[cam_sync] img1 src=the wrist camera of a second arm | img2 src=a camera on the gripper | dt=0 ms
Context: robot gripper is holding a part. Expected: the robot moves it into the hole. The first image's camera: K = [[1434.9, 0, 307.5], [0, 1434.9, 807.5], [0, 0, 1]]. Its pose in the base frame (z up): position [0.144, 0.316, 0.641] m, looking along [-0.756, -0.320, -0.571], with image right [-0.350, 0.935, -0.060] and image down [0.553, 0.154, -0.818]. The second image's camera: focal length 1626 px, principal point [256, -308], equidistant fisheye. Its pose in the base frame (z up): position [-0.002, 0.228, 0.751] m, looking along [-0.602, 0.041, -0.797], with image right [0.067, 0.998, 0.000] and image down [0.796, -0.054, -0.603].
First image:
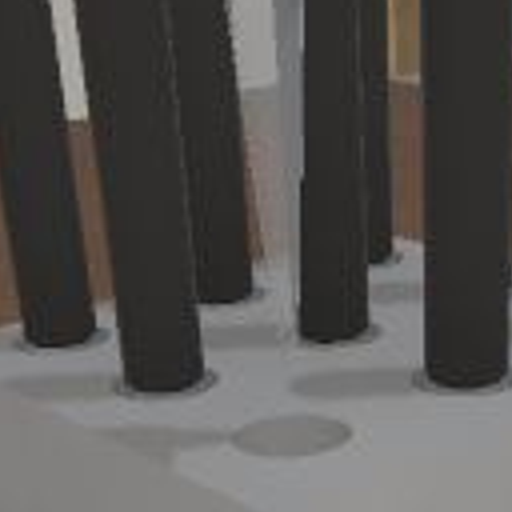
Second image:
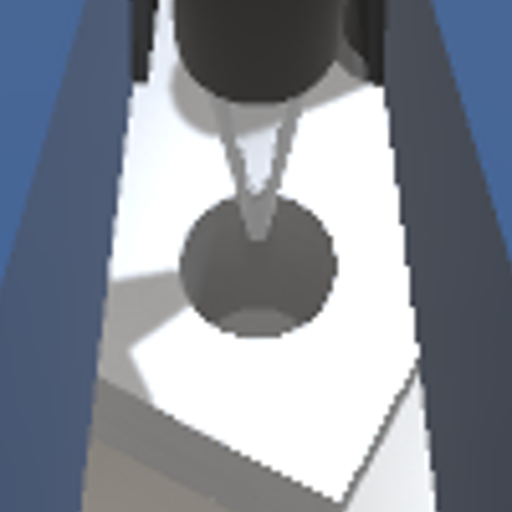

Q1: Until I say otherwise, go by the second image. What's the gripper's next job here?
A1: It's lined up and straight, so guide it straight in.
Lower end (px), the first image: [290, 376]
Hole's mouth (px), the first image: [291, 435]
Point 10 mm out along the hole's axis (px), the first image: [287, 373]
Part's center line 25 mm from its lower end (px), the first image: [279, 206]
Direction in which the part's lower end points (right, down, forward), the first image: [0.06, 0.82, 0.57]
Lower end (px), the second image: [257, 232]
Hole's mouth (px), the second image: [258, 264]
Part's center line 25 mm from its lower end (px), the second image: [257, 157]
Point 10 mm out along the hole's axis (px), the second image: [258, 239]
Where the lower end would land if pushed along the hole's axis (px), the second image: [257, 255]
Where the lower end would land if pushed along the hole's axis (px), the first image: [294, 432]
